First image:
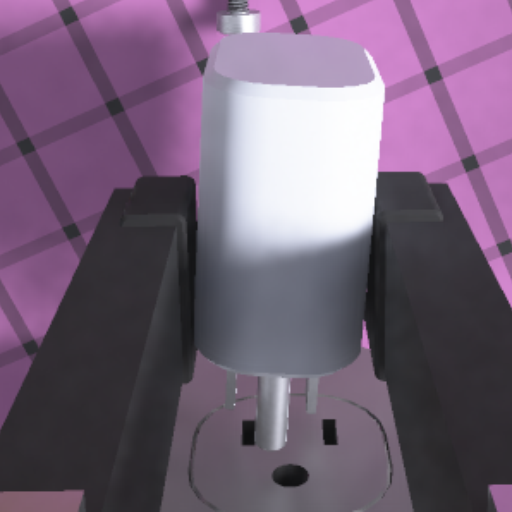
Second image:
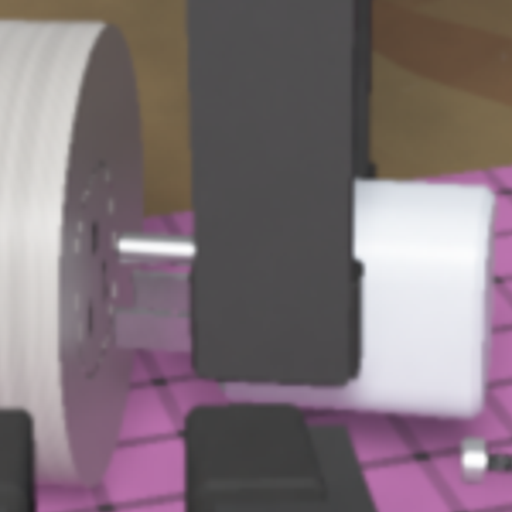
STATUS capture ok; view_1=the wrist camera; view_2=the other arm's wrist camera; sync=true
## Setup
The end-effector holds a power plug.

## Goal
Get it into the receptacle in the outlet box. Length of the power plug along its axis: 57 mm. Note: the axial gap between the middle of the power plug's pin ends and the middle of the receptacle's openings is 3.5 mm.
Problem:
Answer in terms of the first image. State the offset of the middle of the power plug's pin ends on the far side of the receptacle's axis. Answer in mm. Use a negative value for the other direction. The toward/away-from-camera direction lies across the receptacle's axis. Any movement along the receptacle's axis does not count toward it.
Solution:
+3.1

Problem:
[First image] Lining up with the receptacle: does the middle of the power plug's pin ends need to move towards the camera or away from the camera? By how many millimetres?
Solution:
towards, 3.1 mm

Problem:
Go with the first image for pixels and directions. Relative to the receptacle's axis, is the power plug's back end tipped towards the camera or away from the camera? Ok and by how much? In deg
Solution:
towards, 1 degree

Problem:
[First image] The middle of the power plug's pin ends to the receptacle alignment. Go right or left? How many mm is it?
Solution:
right, 2.9 mm

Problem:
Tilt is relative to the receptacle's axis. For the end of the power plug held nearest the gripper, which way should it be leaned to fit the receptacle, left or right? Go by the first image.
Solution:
left

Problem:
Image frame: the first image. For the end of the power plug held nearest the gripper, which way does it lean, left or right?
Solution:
right
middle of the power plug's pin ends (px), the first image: (270, 420)
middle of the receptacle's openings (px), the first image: (289, 451)
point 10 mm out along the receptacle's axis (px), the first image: (288, 392)
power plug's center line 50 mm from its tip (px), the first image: (290, 108)
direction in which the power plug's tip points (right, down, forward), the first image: [-0.05, 0.96, 0.27]
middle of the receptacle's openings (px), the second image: (96, 270)
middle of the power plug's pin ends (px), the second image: (121, 279)
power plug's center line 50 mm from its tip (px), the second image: (438, 300)
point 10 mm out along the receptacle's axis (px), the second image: (158, 273)
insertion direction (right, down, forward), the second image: [-0.98, -0.05, 0.19]
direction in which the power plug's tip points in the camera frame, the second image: [-0.96, -0.06, 0.26]
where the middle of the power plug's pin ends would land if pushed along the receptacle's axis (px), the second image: (100, 278)
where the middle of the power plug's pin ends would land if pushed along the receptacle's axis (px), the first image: (270, 440)

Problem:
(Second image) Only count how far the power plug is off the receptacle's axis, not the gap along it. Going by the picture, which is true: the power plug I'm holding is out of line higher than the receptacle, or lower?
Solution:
lower

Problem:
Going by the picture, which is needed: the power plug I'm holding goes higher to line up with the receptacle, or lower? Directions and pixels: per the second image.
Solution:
higher
